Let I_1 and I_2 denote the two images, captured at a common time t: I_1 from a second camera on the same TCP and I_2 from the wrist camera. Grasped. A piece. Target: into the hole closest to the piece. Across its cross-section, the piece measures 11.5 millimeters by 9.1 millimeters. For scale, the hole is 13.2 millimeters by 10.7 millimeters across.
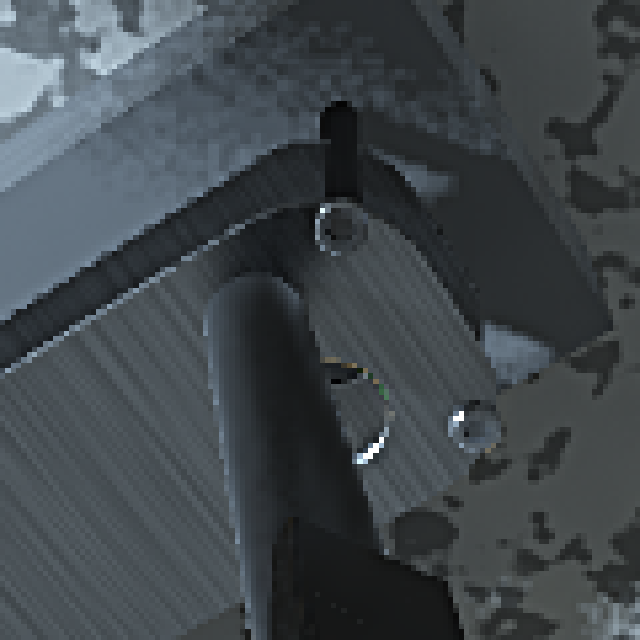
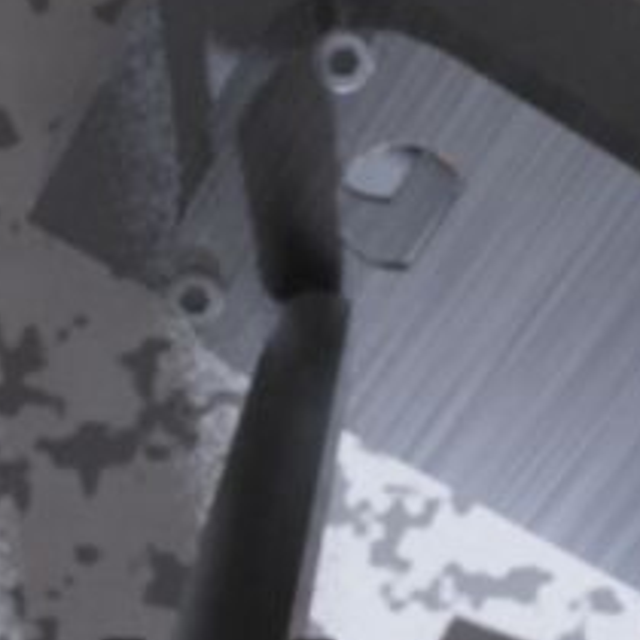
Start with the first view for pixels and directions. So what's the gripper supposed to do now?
Swing the piece's rear end 7° left and 5° away from the camera, pivoting on its tip. Roll it 31° clockwise, as seen from its rear end. Shift the piece 8.8 mm right and 12.9 mm away from the camera. Then guide it straight in.
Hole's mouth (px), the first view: [330, 415]
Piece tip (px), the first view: [255, 324]
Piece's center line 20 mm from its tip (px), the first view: [271, 390]
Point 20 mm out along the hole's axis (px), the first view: [329, 500]
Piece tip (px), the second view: [320, 344]
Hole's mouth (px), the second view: [401, 208]
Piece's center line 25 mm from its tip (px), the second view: [300, 430]
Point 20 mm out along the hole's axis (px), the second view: [419, 277]
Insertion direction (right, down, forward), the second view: [0.01, -0.49, 0.87]
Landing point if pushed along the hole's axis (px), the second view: [318, 327]
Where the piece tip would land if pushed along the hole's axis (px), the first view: [257, 308]
